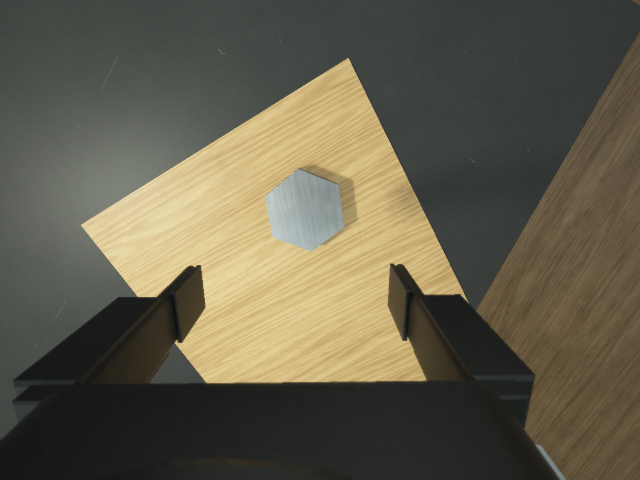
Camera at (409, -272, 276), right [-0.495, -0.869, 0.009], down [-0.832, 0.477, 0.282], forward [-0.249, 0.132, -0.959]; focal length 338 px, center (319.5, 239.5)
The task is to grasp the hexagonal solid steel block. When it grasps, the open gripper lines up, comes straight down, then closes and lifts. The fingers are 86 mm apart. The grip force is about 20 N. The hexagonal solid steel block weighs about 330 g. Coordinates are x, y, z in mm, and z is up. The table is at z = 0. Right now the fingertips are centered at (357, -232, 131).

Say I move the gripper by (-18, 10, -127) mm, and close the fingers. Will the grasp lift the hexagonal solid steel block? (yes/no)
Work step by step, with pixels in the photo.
Open fingertips: (254, 246) and (356, 246)
Their height above the table: 4 mm
Way in: clear.
The fingers overlap it by 10 mm from their tips.
They meet a corner or a slope.
That's too steep for friction to hold.
Answer: no

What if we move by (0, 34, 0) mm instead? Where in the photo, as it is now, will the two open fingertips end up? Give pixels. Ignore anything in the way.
(145, 318) and (325, 317)

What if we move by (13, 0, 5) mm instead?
(183, 268) and (378, 266)

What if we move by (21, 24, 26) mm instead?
(99, 299) and (322, 297)

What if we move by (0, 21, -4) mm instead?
(170, 302) and (348, 301)

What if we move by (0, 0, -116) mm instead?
(250, 226) and (358, 225)

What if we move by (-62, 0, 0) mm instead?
(274, 383) and (442, 381)

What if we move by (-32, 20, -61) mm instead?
(236, 301) and (364, 300)

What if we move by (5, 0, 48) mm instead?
(148, 335) and (411, 332)
